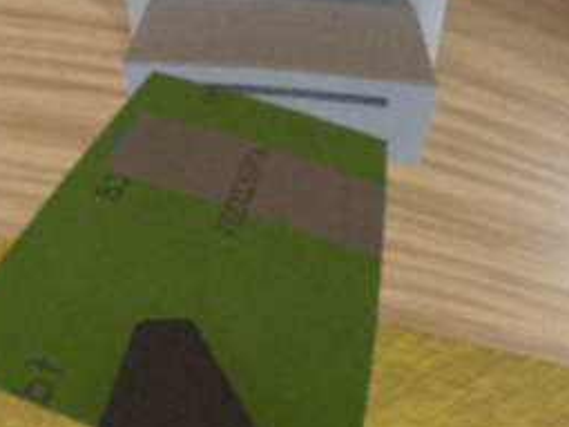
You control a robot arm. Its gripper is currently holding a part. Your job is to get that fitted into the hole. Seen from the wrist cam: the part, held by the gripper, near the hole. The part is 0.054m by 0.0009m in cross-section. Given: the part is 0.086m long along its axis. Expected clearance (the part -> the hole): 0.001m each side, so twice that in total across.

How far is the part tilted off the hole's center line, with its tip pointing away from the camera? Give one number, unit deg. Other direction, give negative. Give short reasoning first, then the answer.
If it were straight, the part would be seen about 37° from end-on
It's seen about 27° from end-on
Its rear end leans 37 - 27 = 10° nearer to the camera, so its tip points further from the camera
=> +10
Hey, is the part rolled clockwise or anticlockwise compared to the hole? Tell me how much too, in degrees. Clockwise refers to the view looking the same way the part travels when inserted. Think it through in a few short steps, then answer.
Across its tip, its midline runs from (158, 73) to (381, 140)
Matched to the hole, that would run from (158, 90) to (386, 122)
So it's rolled about 10° clockwise
=> Clockwise, 10 degrees
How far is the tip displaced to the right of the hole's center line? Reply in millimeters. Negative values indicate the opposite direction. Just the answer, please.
-0.9
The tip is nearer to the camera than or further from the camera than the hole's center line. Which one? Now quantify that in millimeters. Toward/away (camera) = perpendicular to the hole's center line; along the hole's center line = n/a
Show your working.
Tip at (269, 103), hole at (274, 91)
Gap along the axis ≈ 15.1 mm
Pushed straight in, it lands at (273, 65)
Its miss has a component of 25.4 px nearer to the camera
Scale that way ≈ 3.36 px/mm
Offset = 25.4 / 3.36 = 7.6 mm
=> Nearer, 7.6 mm
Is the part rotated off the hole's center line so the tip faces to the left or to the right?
Right
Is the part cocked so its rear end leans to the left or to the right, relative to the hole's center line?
Left
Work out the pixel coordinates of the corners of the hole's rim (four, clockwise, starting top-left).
(162, 80), (388, 98), (386, 107), (163, 90)
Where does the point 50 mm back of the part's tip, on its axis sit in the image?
(212, 244)
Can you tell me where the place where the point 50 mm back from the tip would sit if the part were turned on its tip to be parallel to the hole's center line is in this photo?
(245, 291)
